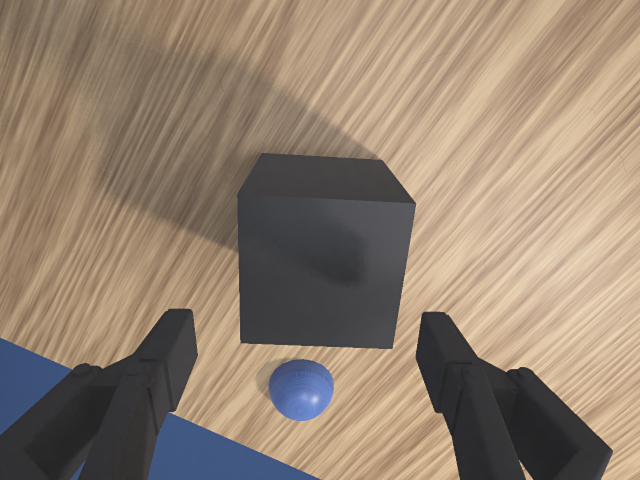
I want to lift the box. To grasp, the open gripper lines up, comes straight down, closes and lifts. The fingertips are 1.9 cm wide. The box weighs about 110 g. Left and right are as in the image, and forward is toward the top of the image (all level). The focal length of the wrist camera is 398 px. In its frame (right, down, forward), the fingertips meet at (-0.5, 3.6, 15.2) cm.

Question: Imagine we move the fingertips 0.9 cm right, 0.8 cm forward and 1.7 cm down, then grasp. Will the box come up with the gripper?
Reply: No
